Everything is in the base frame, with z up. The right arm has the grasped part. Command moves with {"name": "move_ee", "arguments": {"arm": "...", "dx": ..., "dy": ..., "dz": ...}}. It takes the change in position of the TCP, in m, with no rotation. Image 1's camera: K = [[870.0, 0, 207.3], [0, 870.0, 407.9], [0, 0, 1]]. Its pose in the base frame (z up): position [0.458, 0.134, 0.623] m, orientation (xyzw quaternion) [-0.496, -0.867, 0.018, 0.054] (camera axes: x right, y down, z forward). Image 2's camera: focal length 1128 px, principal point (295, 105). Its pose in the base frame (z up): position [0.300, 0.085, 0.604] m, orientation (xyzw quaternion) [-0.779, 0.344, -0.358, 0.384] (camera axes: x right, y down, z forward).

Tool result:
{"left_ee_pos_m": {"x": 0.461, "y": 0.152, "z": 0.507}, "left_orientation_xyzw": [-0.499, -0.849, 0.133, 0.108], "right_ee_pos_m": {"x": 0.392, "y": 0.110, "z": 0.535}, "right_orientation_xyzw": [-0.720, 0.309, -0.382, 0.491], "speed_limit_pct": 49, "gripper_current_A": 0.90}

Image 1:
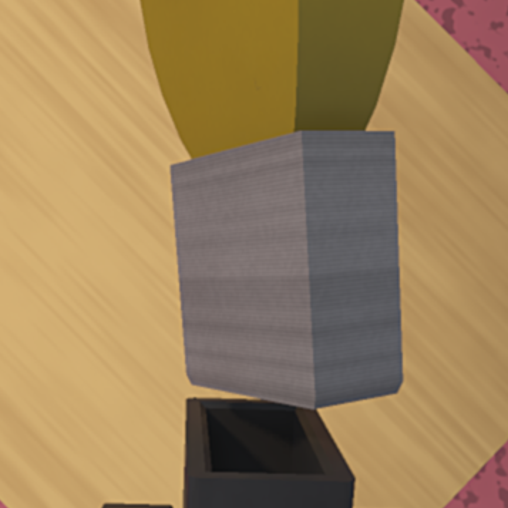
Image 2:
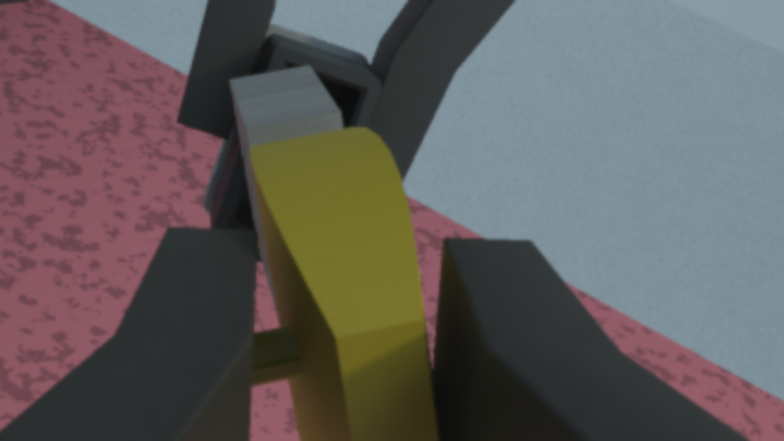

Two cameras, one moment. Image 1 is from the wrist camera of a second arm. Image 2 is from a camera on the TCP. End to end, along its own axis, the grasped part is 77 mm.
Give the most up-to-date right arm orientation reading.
[-0.720, 0.309, -0.382, 0.491]

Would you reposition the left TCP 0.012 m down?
{"name": "move_ee", "arguments": {"arm": "left", "dx": 0.000, "dy": 0.000, "dz": -0.012}}

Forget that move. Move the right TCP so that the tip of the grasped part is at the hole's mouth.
{"name": "move_ee", "arguments": {"arm": "right", "dx": 0.006, "dy": 0.000, "dz": -0.003}}
